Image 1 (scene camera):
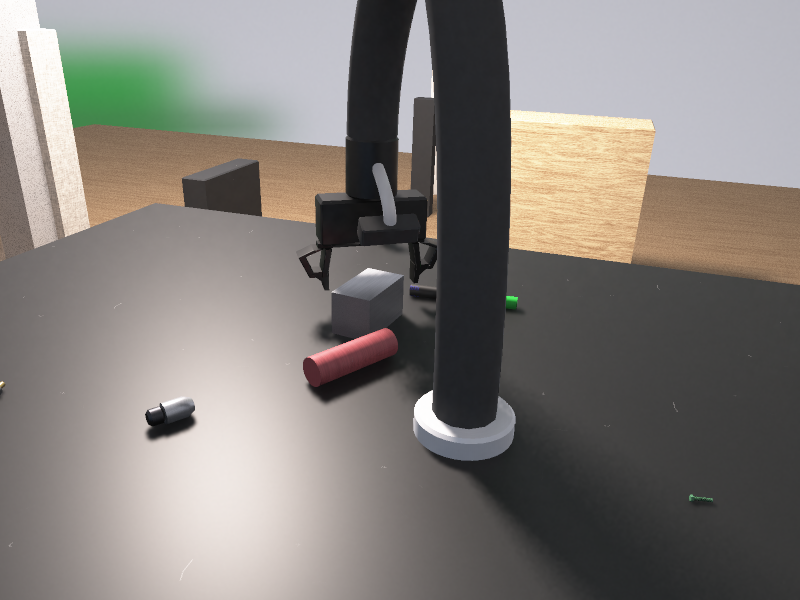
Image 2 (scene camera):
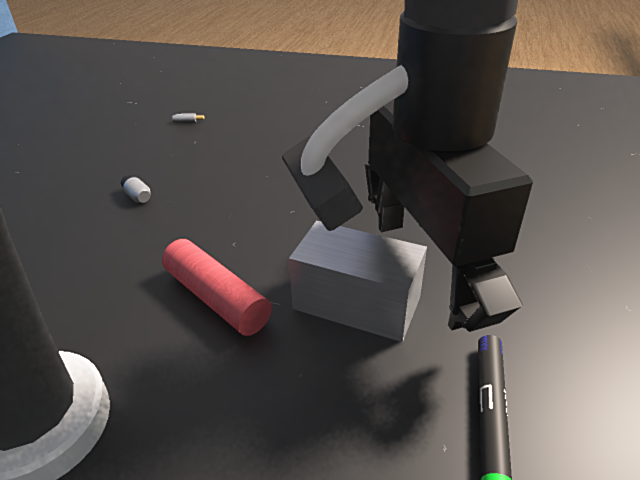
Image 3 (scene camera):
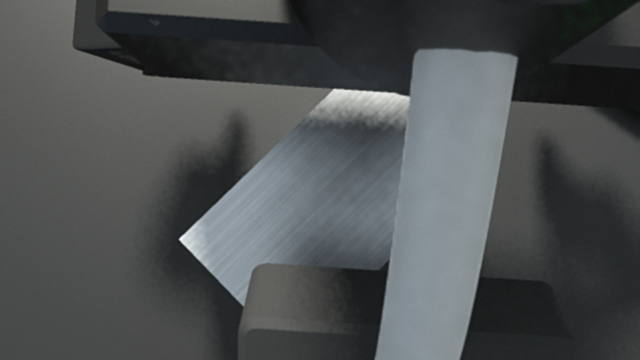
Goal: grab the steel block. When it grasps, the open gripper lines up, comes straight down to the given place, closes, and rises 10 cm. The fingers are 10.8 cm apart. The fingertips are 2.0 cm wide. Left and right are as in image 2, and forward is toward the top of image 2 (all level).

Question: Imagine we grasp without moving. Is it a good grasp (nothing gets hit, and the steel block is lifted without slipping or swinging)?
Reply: No.
